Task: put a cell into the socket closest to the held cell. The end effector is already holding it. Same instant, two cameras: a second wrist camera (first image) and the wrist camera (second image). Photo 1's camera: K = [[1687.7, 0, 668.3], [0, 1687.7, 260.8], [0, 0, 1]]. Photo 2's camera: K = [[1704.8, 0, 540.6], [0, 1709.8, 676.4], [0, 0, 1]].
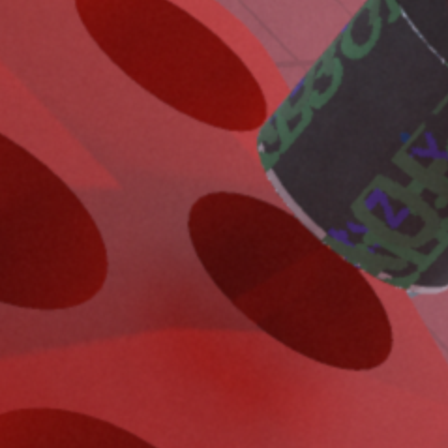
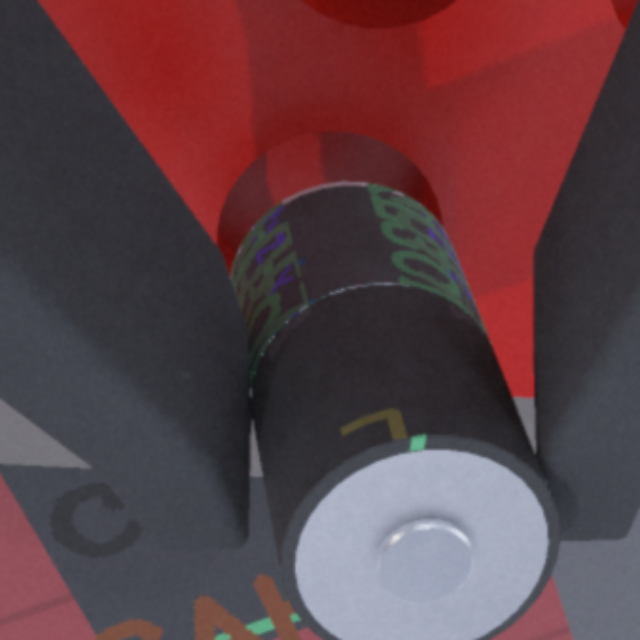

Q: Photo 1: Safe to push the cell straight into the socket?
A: Yes. It's lined up and straight, so slide it straight in.
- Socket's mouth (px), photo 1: (293,279)
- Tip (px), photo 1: (357,207)
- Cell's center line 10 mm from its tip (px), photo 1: (414,140)
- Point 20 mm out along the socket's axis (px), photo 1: (406,149)
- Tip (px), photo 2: (345,288)
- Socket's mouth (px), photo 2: (331,240)
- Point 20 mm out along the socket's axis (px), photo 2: (356,326)
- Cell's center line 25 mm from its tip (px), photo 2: (380,409)
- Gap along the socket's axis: 11 mm
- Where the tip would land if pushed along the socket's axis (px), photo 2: (331,242)
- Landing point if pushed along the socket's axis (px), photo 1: (294,279)
